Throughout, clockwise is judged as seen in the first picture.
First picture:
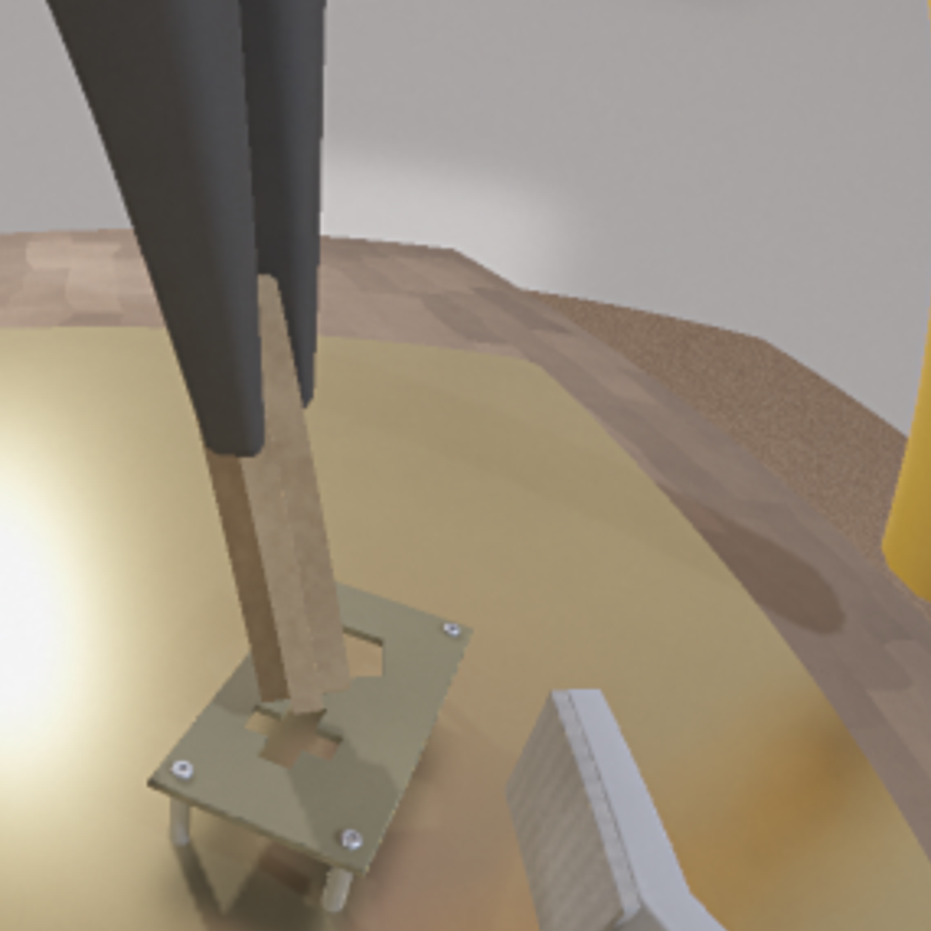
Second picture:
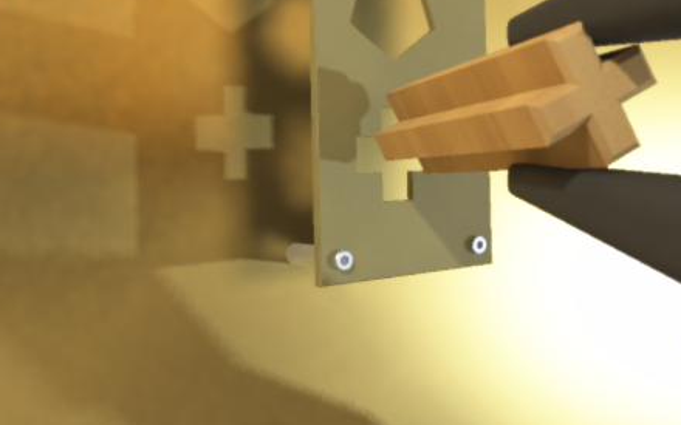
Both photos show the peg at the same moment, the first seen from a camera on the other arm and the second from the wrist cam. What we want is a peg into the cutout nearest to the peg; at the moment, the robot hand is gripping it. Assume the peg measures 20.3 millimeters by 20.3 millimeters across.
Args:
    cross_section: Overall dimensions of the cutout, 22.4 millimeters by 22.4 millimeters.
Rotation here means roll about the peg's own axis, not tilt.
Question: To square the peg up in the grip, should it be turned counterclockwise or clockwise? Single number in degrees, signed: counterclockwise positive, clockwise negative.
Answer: -26

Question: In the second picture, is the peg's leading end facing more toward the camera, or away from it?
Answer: away
